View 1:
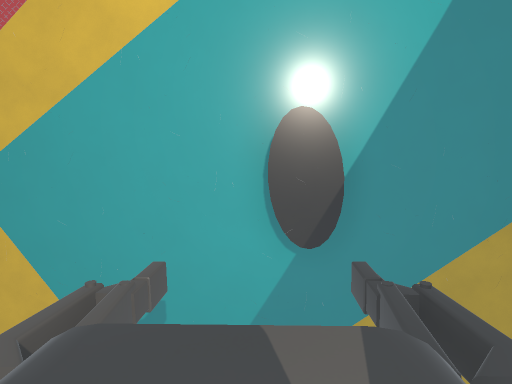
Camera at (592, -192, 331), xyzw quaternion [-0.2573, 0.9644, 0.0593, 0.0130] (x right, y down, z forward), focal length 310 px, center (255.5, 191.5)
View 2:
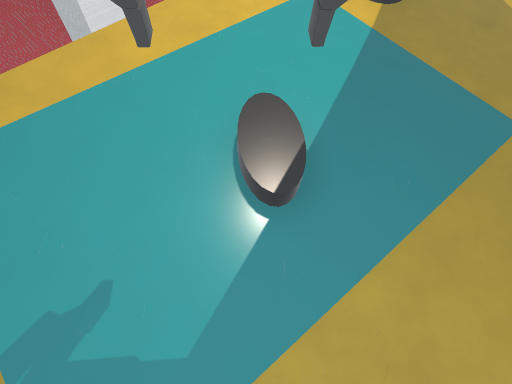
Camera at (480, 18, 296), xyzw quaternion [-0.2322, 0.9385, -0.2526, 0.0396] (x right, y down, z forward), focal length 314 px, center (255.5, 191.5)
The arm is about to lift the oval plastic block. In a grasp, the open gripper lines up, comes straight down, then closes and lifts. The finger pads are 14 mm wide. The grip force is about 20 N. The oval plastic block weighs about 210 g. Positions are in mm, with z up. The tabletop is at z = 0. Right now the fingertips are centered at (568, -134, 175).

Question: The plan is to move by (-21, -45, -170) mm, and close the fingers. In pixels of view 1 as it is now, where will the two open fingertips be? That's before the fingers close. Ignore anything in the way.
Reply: (258, 190) and (351, 189)

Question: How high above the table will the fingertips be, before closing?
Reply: 4 mm

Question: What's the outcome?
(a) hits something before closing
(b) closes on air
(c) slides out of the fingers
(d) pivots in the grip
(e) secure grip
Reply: e
